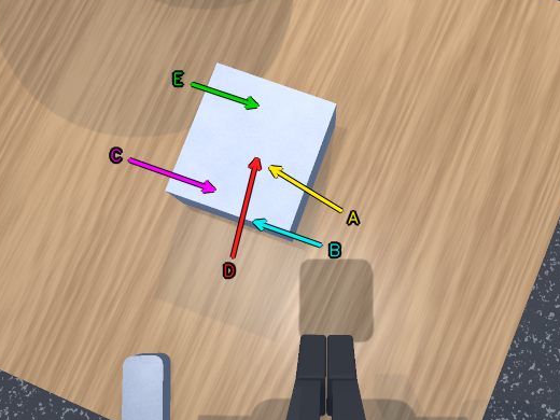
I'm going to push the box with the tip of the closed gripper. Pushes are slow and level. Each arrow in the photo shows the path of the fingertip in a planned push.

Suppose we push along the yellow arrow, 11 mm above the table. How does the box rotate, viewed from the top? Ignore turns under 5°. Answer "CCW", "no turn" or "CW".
no turn
